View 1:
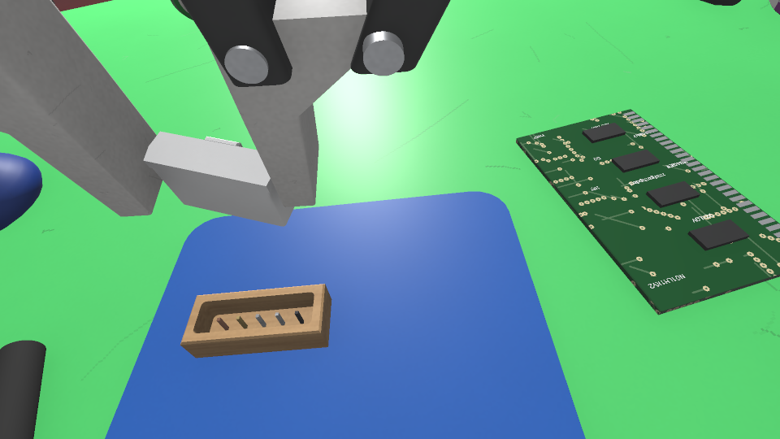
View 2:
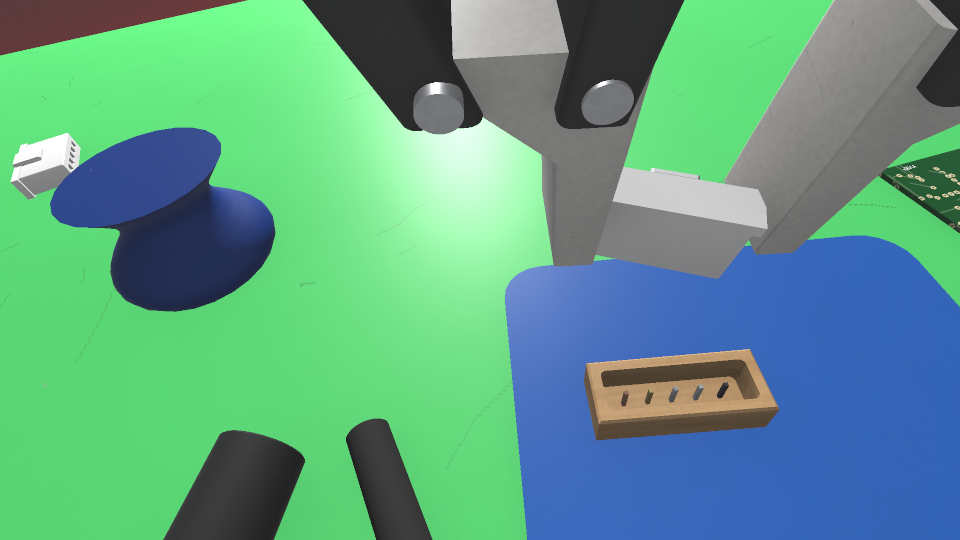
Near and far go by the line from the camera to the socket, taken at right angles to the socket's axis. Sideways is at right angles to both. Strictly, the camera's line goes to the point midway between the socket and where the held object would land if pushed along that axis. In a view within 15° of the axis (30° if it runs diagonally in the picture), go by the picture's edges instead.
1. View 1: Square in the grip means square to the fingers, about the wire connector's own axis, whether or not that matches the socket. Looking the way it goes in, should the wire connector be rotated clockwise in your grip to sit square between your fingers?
No

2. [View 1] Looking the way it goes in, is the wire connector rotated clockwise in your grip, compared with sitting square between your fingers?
Yes

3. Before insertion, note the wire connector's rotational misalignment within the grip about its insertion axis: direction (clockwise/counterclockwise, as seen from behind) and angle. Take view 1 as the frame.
Clockwise, 17.8°

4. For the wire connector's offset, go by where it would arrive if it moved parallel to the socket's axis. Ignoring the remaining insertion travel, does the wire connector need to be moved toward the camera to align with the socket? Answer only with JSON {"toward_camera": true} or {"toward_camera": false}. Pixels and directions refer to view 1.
{"toward_camera": true}

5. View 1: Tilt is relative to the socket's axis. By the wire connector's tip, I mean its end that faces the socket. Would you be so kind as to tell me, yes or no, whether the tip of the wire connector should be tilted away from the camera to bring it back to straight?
No

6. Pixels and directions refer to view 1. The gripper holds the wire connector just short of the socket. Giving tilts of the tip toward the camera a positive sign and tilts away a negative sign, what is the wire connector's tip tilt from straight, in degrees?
-10.8°

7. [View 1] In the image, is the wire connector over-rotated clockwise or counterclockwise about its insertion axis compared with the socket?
clockwise

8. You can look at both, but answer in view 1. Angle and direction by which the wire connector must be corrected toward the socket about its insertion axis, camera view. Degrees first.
17.8° counterclockwise

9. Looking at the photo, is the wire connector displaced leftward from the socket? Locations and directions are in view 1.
No
